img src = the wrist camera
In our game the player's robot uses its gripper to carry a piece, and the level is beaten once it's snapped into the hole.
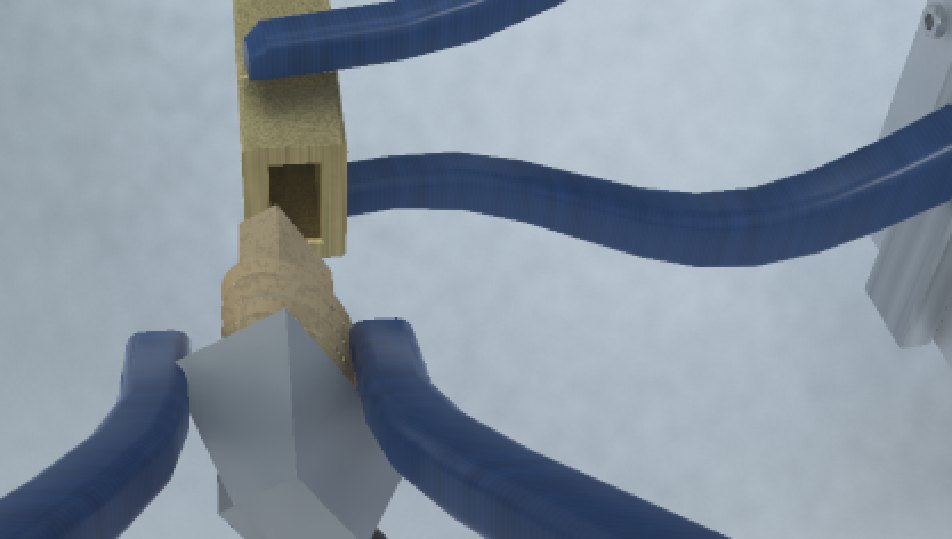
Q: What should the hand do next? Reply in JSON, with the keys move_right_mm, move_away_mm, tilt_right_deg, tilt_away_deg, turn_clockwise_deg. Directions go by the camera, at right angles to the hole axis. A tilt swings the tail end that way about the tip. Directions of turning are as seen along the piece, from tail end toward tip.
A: {"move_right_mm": 1.5, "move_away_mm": 9.3, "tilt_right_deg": 1, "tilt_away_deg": 6, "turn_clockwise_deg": 31}
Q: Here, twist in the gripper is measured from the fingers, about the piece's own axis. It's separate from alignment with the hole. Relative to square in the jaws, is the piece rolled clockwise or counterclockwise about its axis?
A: Counterclockwise
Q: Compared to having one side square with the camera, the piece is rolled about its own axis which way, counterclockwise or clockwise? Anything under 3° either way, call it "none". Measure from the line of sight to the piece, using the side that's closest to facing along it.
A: Counterclockwise
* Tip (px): (285, 245)
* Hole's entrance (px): (295, 205)
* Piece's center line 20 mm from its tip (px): (293, 379)
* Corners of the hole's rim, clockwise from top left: (268, 168), (320, 165), (321, 240), (271, 243)
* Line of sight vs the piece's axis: 41°
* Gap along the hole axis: 15.1 mm
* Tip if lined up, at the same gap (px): (304, 302)
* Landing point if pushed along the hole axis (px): (277, 147)
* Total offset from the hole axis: 9.4 mm
